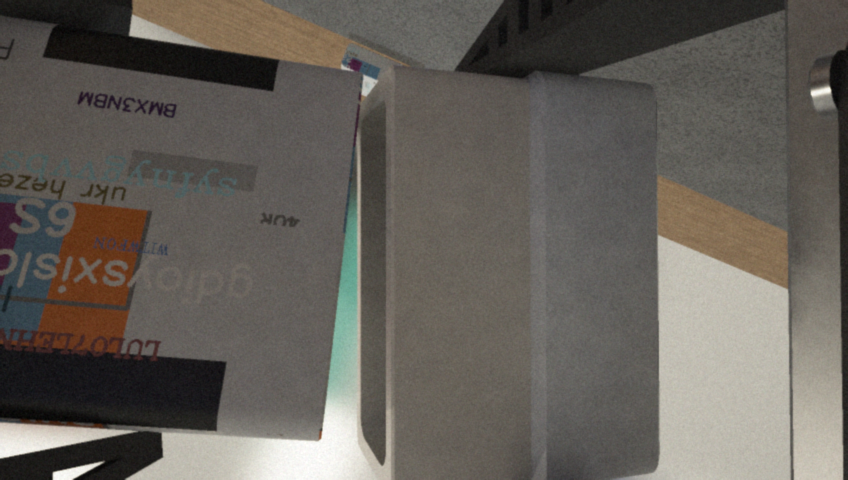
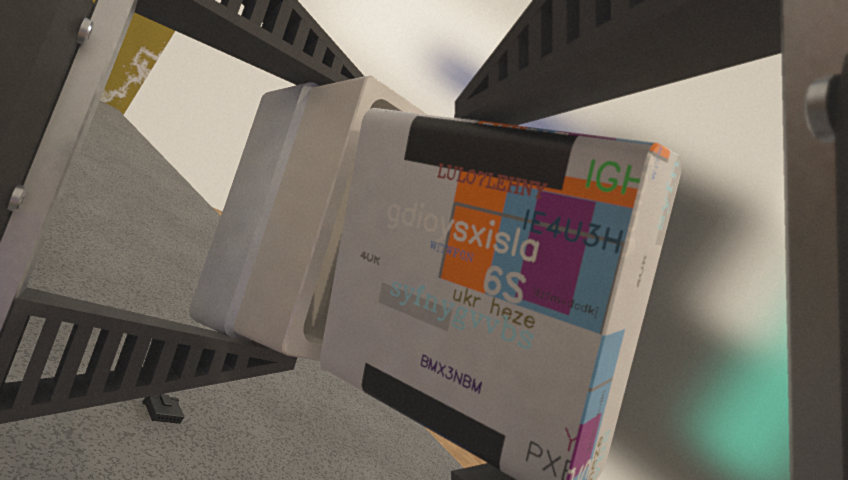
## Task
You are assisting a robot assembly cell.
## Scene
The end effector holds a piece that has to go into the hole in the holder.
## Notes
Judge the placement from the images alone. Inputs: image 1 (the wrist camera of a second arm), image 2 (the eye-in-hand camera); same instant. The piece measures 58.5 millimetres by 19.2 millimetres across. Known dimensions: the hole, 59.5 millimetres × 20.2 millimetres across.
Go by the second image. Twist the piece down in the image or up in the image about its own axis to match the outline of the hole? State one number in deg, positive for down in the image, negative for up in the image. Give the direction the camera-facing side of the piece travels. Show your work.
Across its leading end, its midline runs from (347, 363) to (393, 115)
Matched to the hole, that would run from (324, 364) to (414, 126)
So it's rolled about 15° down in the image
So: -15
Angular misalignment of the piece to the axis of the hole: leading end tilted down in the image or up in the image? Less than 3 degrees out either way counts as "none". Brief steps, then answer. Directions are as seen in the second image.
Leading end at (370, 243)
50 mm back along its center line: (575, 311)
If it were straight, that would be at (564, 268)
The difference has a component of 43.6 px down in the image
At about 6.0 px/mm, that's 43.6 / 6.0 = 7.3 mm
Its tail end leans asin(7.3 / 50) = 8° that way, so its leading end points up in the image
So: up
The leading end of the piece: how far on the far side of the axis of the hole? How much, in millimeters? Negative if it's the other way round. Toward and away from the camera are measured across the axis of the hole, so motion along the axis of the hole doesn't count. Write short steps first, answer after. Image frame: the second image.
The second image: leading end at (370, 243), hole at (370, 226)
The first image: leading end at (343, 250), hole at (372, 278)
Let g be the gap along the axis, d the offset away from the second image's camera, and s the offset downward in the second image
s ≈ 3.9 mm
In the second image it looks 0.2 mm out along the axis: 0.63 g + 0.78 d - 0.02 s = 0.2
In the first image it looks 4.6 mm out along the axis: 0.98 g + 0.21 d + 0.04 s = 4.6
Solving: g = 5.4 mm, d = -4.0 mm
So: -4.0
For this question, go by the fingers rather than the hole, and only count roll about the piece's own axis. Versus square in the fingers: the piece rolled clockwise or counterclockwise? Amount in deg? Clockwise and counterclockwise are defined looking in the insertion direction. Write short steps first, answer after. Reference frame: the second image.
Across its leading end, its midline runs from (347, 363) to (393, 115)
Square in the fingers, that would run from (345, 363) to (396, 116)
So it's rolled about 2° counterclockwise
So: counterclockwise, 2 degrees
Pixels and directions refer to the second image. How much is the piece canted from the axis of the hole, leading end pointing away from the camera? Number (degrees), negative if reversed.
-8
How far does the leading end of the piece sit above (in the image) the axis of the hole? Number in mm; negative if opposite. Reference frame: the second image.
-3.9
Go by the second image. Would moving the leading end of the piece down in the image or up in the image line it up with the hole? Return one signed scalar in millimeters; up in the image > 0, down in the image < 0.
3.9
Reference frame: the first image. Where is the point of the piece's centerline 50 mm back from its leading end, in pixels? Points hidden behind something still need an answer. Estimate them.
(11, 214)
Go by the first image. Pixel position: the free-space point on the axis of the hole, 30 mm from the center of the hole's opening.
(183, 281)
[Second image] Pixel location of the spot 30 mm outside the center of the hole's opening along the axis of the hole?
(465, 235)
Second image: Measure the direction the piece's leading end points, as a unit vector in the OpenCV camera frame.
[-0.77, -0.23, 0.60]
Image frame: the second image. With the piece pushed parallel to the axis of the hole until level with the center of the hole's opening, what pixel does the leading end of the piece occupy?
(355, 241)
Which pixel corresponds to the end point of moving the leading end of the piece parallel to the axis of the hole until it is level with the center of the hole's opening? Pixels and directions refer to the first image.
(376, 250)
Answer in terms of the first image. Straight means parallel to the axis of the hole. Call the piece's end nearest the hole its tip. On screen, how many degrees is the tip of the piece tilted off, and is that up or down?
7°, down
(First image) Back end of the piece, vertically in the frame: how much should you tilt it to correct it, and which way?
7°, down
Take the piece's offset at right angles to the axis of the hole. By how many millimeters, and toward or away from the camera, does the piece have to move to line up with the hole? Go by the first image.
3.2 mm away from the camera.
